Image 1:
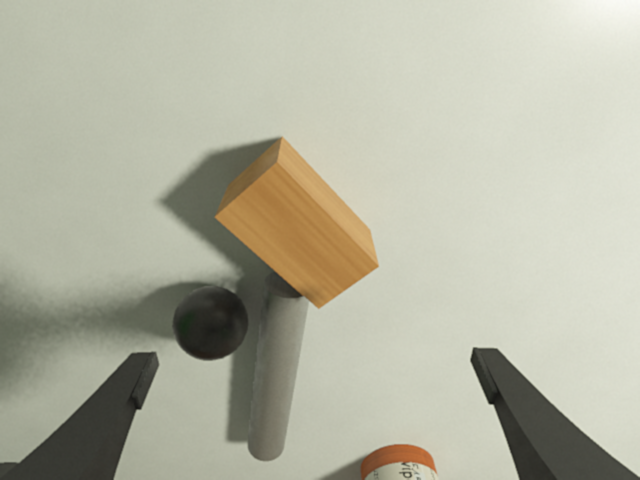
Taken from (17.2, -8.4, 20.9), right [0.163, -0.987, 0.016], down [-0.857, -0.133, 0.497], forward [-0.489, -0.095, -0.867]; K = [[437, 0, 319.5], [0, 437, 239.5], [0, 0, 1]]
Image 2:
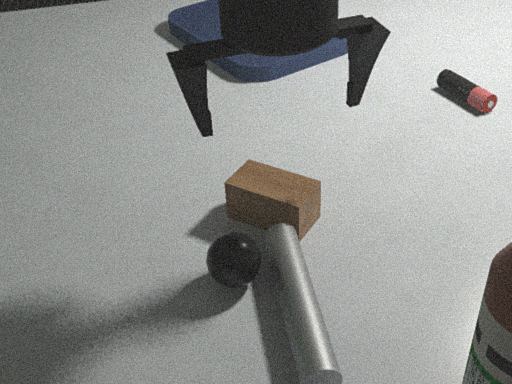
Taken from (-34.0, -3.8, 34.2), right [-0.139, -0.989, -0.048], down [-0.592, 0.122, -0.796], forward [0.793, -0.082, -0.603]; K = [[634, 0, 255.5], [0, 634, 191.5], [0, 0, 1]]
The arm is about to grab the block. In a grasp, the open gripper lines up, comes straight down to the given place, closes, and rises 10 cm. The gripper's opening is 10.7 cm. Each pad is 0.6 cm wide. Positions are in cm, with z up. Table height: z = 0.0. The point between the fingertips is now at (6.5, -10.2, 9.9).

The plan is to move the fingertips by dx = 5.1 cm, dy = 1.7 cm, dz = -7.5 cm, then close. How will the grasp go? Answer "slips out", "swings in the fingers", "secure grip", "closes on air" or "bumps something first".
closes on air
